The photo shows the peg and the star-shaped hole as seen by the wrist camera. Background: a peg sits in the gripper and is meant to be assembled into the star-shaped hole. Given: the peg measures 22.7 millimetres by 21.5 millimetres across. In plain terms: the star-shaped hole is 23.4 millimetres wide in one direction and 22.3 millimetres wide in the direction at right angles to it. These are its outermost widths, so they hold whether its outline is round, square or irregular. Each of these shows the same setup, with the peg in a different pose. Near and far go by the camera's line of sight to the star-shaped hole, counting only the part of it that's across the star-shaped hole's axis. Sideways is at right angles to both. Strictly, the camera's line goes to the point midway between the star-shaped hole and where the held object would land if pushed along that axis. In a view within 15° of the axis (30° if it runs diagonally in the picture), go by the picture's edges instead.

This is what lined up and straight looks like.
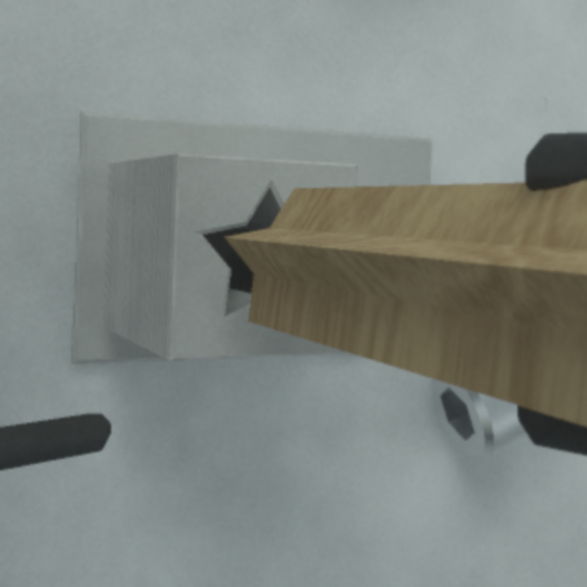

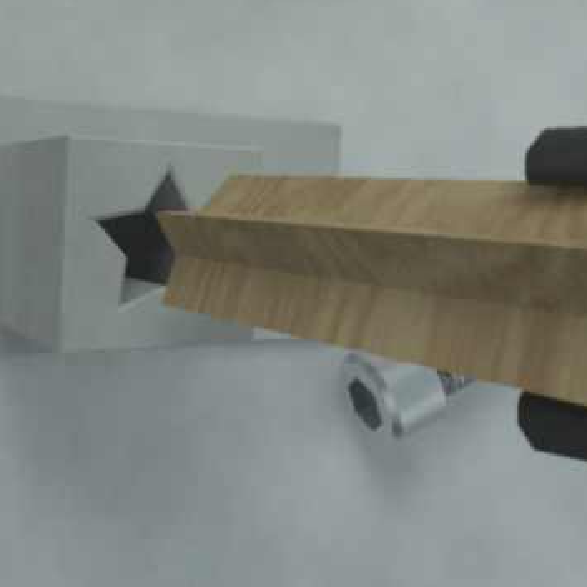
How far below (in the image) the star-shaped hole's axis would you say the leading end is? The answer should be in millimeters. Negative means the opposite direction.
-0.4
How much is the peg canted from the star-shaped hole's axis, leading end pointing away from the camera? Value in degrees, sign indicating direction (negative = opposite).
-6
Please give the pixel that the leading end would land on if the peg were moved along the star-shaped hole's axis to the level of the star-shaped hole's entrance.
(183, 245)
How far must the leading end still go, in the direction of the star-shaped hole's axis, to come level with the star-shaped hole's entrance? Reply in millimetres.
12.0 mm

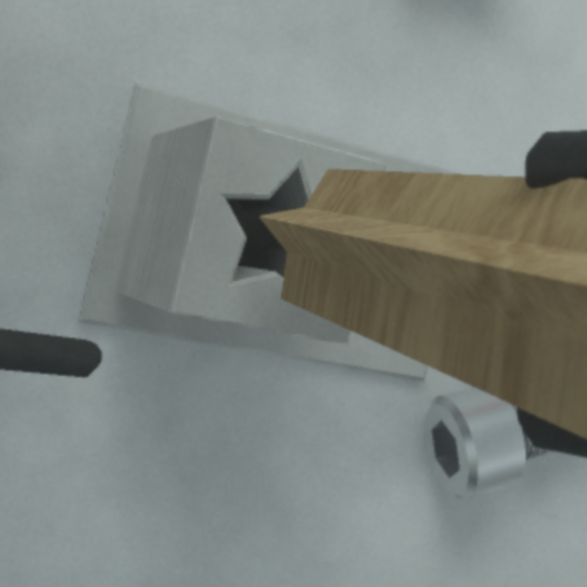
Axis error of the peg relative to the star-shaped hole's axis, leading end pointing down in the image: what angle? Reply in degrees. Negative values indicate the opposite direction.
-3
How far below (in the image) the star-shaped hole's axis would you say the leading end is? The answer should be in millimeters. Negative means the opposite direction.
+0.6
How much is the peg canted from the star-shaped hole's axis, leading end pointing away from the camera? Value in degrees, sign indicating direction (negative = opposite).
+2
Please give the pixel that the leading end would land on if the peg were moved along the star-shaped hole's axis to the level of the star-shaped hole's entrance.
(298, 238)
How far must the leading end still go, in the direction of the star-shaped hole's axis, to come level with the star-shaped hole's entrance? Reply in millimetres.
11.6 mm

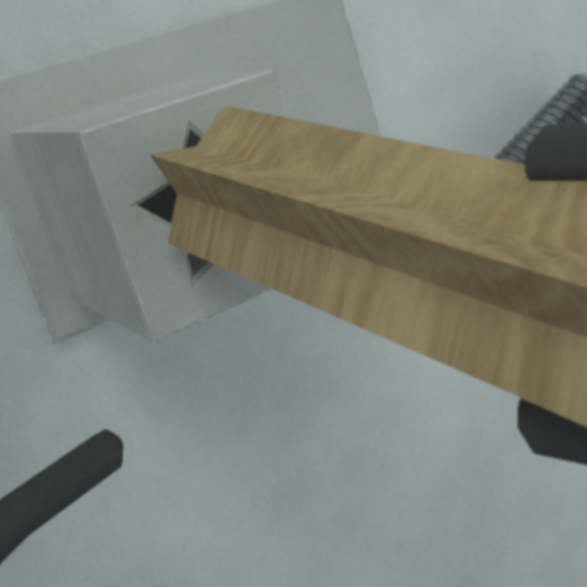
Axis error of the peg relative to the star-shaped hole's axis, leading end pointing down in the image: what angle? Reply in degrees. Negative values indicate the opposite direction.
-6
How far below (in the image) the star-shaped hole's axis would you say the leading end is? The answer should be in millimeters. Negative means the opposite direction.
-3.3
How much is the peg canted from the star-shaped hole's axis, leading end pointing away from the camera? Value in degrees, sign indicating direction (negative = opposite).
-9
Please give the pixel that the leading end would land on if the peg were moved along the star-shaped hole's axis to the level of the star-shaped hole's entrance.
(208, 180)
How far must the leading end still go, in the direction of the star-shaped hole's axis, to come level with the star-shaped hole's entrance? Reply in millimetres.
1.9 mm

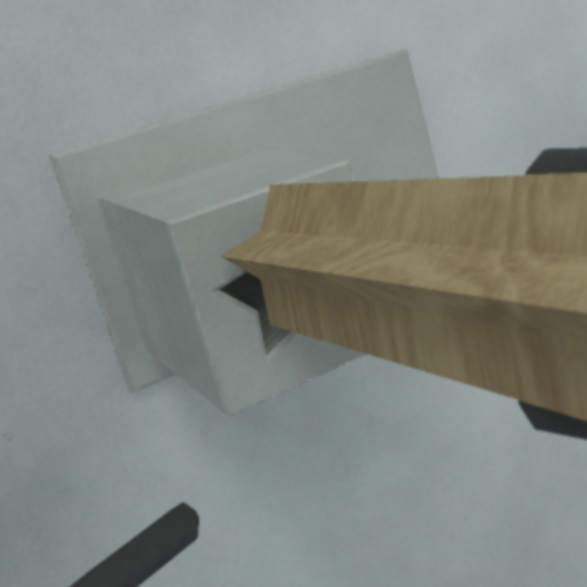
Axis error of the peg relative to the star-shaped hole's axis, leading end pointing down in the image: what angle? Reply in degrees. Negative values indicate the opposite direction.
+4
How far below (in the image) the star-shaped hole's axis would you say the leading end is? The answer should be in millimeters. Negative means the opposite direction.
-4.9
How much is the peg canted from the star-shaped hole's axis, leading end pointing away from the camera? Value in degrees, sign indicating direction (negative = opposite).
+2
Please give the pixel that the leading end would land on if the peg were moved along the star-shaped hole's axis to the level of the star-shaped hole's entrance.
(281, 251)
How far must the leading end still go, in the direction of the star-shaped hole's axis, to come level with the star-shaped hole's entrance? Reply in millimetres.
3.2 mm

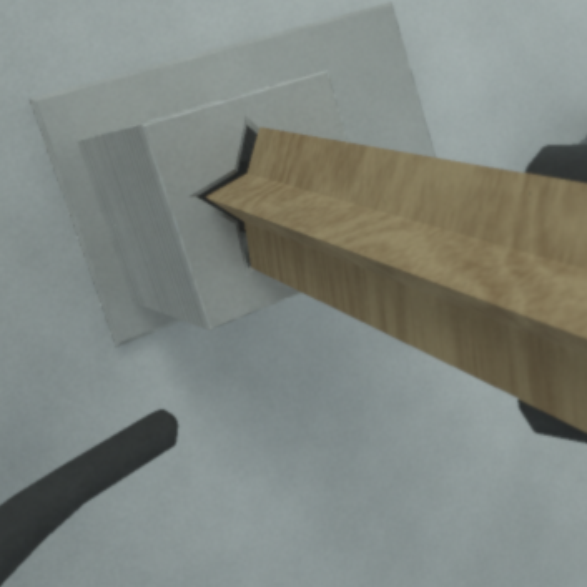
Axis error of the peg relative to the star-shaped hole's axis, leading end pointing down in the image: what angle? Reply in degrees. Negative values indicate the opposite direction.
-7
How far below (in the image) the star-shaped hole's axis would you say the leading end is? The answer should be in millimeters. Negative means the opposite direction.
+0.2
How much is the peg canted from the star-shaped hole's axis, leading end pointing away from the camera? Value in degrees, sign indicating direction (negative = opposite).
-2
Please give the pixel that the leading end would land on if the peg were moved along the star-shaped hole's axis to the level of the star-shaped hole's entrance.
(271, 197)
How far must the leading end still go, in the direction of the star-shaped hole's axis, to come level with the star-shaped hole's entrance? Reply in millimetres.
1.4 mm

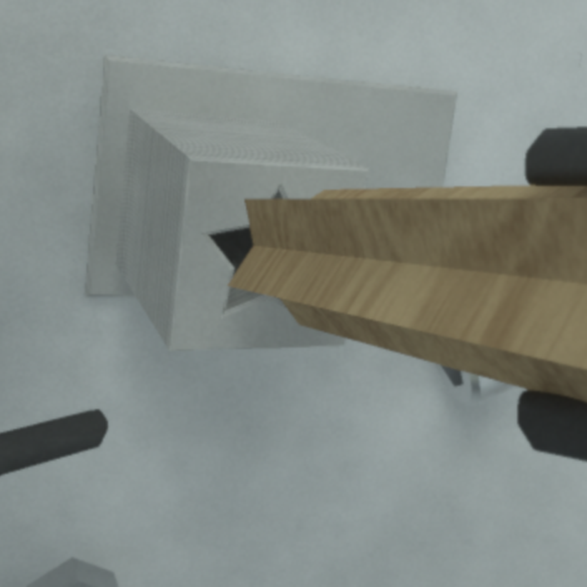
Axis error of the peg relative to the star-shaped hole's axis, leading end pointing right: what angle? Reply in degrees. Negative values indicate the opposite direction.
-4
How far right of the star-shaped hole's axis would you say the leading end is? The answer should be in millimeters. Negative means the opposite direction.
-1.0
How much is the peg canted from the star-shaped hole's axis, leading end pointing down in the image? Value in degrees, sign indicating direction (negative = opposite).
+13
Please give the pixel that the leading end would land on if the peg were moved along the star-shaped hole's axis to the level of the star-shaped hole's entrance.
(265, 232)
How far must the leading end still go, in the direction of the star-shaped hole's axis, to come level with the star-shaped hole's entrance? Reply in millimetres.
12.7 mm

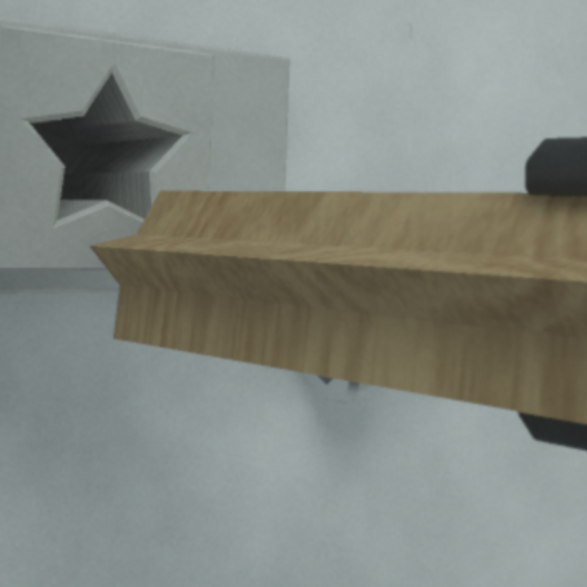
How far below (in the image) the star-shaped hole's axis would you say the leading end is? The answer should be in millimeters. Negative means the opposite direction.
+16.9
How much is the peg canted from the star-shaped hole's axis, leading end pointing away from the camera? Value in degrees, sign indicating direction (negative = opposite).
-10
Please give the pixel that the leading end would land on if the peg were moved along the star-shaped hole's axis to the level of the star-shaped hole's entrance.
(146, 269)
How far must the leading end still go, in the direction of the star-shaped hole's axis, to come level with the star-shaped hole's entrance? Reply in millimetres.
2.6 mm
